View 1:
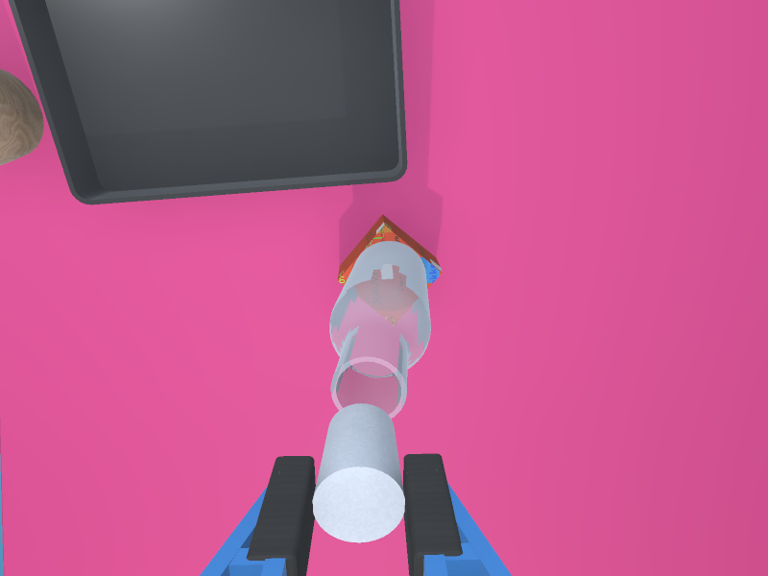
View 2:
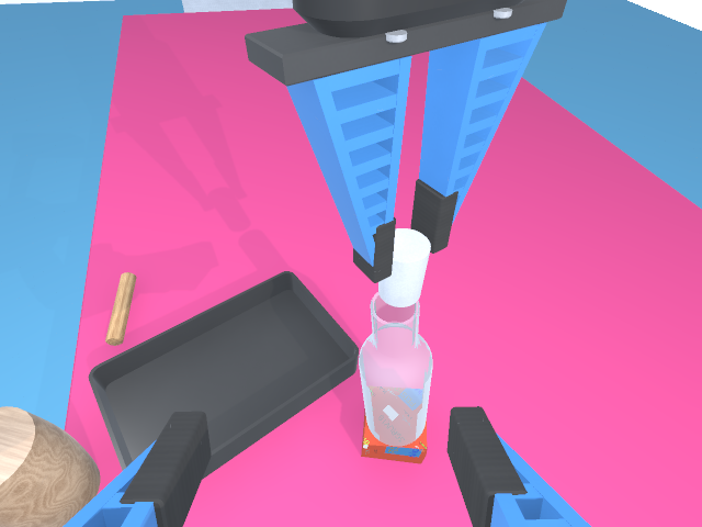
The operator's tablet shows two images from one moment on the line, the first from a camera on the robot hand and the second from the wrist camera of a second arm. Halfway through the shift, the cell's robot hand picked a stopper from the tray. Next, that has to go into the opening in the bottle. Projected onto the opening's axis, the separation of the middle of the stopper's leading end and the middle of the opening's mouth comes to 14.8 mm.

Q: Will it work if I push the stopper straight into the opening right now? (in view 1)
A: Not yet. Tilt the stopper's back end 5° left, pivoting on its leading end. Move the stopper 4.0 mm closer to the camera. Then guide it straight in.
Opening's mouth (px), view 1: (368, 391)
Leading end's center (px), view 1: (361, 432)
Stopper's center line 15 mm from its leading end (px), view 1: (360, 470)
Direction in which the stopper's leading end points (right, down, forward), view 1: [-0.03, -0.30, 0.95]
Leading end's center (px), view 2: (399, 291)
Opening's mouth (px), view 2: (394, 305)
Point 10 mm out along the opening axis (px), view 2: (394, 291)
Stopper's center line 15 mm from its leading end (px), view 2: (402, 266)
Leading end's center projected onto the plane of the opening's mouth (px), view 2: (399, 311)
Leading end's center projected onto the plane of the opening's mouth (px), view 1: (366, 403)
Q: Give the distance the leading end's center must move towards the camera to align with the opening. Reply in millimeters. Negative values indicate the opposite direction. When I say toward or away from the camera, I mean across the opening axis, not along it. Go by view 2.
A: -3.5
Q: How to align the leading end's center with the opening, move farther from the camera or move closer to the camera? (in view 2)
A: Farther
